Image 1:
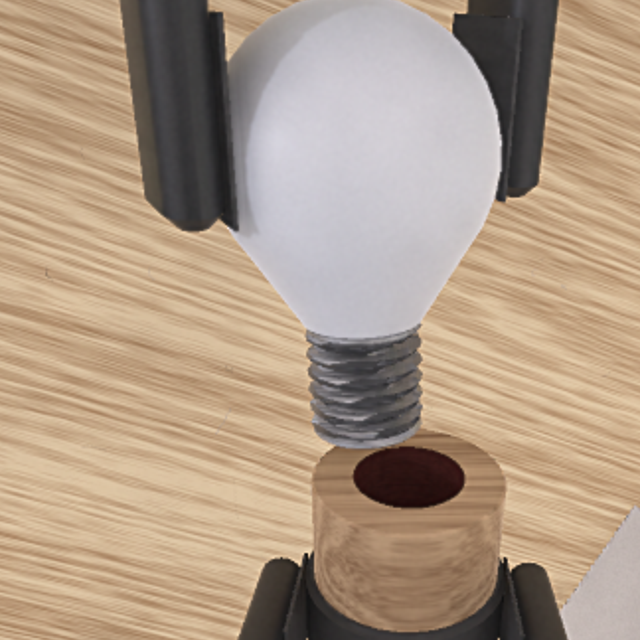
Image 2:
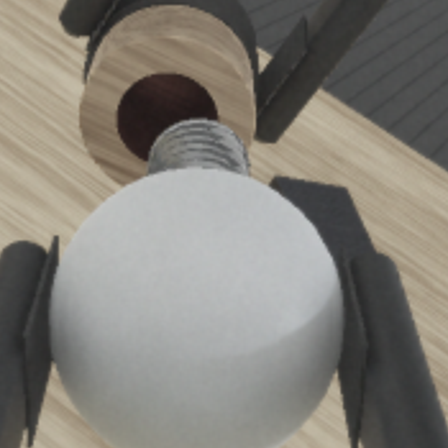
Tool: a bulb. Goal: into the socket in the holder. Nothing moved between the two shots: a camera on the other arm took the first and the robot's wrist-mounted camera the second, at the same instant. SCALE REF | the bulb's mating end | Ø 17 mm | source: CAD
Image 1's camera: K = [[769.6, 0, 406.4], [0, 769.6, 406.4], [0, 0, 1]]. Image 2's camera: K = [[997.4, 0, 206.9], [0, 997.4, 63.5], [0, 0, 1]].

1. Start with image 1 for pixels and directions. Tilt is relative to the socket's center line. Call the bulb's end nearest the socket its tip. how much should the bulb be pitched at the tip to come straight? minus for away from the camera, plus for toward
-4°
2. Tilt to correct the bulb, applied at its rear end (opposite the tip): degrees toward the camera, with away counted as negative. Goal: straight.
4°
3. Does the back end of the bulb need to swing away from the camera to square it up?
No
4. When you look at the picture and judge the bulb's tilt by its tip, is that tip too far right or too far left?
The tip is too far right.
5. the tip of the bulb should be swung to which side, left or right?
left
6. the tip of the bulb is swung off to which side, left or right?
right
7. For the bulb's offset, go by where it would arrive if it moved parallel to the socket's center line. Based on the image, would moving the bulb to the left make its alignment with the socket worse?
Yes
